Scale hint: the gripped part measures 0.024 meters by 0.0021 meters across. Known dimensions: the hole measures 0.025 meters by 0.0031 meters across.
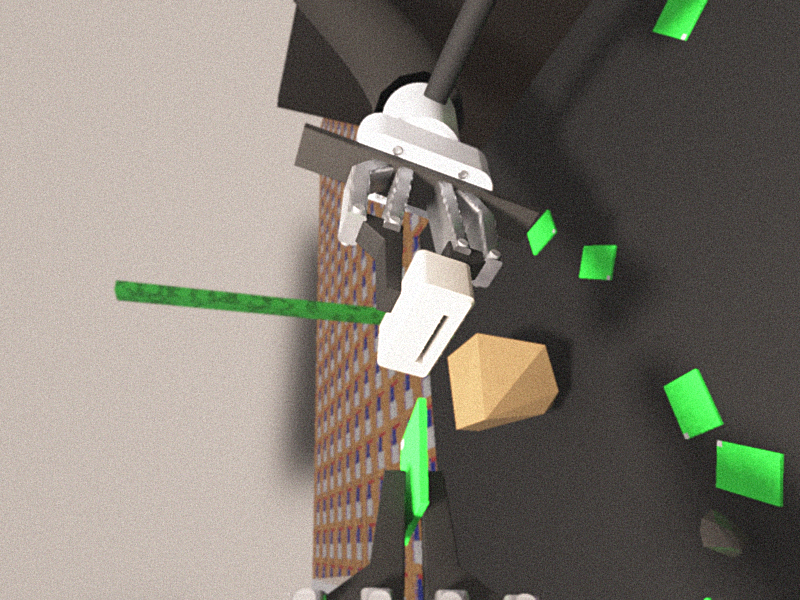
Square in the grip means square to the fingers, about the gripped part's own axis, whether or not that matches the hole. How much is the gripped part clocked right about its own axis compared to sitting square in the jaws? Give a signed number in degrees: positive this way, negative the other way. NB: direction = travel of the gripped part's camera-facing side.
12
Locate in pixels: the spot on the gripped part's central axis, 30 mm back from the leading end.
(412, 518)
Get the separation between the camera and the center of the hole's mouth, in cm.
17.5 cm
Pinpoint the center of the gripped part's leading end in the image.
(413, 421)
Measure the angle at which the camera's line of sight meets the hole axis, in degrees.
46°
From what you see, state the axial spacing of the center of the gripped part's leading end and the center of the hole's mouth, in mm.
29.9 mm
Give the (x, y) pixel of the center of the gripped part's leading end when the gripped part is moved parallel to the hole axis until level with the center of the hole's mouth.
(413, 349)
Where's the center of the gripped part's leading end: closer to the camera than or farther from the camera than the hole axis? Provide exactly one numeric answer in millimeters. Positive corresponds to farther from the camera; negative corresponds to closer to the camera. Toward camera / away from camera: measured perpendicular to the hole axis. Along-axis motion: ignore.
4.0
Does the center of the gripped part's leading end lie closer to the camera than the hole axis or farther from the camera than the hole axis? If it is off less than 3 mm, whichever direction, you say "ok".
farther
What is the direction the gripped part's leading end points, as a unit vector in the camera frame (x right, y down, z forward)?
[0.02, -0.66, 0.75]
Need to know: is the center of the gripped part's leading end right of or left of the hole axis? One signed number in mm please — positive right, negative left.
-6.9
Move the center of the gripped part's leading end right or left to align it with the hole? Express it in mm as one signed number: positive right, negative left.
6.9
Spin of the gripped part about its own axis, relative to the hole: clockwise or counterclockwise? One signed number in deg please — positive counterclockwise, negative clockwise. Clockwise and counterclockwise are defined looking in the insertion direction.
9
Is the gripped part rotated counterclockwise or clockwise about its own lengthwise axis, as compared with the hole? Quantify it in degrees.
counterclockwise, 9°
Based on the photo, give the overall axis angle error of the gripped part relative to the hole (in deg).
0°
